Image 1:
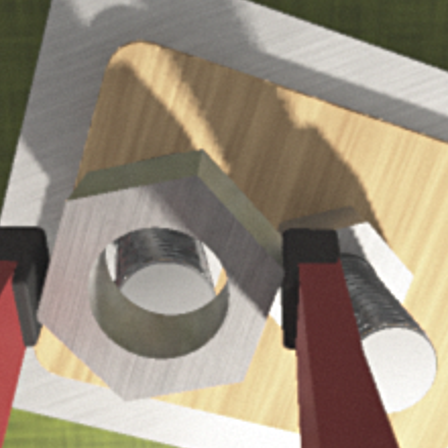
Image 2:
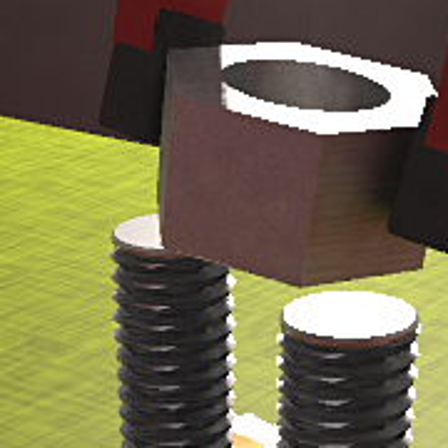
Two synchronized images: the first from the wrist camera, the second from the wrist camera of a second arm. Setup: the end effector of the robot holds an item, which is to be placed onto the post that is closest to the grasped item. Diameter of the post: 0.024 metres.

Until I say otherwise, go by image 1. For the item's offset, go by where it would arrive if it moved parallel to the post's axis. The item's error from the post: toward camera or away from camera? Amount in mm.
Toward camera, 17.5 mm.
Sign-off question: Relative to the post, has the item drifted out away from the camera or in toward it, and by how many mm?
In toward the camera, 17.5 mm
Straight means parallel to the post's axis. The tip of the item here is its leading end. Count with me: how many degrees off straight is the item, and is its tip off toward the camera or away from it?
2 degrees, toward the camera.
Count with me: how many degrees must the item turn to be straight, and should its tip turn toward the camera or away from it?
2 degrees, away from the camera.
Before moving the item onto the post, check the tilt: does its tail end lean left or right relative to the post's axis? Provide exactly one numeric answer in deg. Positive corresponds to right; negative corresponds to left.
-7
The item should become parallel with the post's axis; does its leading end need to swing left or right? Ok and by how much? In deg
Left, 7°
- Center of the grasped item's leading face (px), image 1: (168, 256)
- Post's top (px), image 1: (165, 310)
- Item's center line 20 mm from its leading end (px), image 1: (158, 294)
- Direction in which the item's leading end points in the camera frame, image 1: [0.02, -0.42, 0.91]
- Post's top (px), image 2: (349, 313)
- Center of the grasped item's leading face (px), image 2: (285, 231)
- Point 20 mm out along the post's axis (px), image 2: (355, 184)
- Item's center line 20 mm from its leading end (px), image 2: (305, 87)
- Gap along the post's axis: 17.0 mm
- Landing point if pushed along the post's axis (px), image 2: (283, 344)
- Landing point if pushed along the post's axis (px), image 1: (165, 233)
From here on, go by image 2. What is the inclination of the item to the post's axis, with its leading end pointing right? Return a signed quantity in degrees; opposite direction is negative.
-7
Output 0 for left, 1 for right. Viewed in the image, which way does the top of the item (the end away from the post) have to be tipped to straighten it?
0
